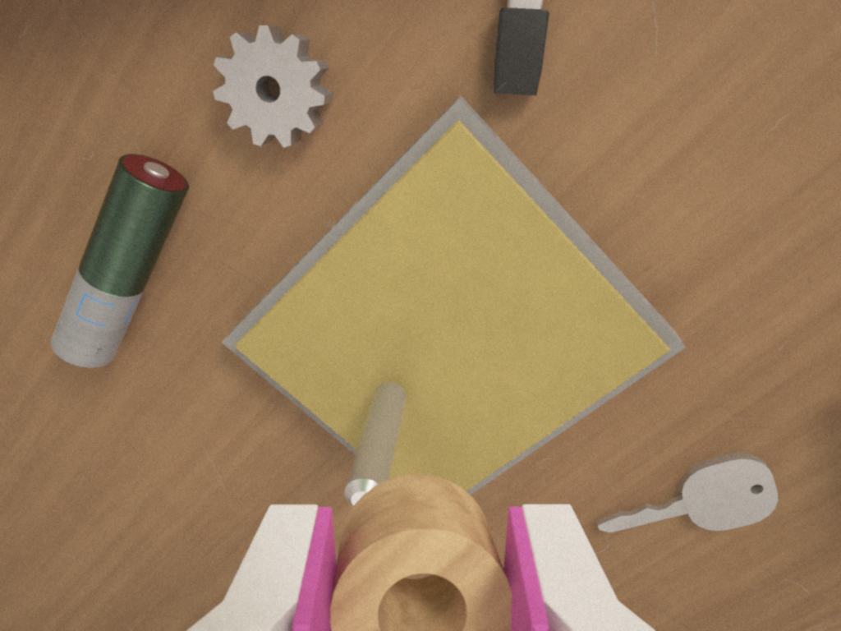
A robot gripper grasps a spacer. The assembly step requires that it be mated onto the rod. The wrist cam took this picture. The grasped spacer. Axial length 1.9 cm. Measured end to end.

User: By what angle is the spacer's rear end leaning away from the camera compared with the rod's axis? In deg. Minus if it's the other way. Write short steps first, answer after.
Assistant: Leading end at (415, 544)
10 mm back along its center line: (418, 578)
If it were straight, that would be at (408, 593)
The difference has a component of 14.0 px nearer to the camera
At about 4.53 px/mm, that's 14.0 / 4.53 = 3.1 mm
Its rear end leans asin(3.1 / 10) = 18° that way, so its leading end points further from the camera
=> -18
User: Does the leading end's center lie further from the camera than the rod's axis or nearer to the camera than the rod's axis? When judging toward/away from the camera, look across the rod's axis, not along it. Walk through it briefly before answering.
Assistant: Leading end at (415, 544), rod at (363, 501)
Gap along the axis ≈ 27.8 mm
Pushed straight on, it lands at (428, 445)
Its miss has a component of 67.8 px nearer to the camera
Scale that way ≈ 3.54 px/mm
Offset = 67.8 / 3.54 = 19.2 mm
=> Nearer
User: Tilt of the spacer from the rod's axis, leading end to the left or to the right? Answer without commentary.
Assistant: Left
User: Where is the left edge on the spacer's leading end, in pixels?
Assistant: (341, 533)
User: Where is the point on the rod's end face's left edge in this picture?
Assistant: (351, 498)
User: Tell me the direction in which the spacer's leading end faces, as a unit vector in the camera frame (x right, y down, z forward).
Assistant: [-0.06, -0.15, 0.99]
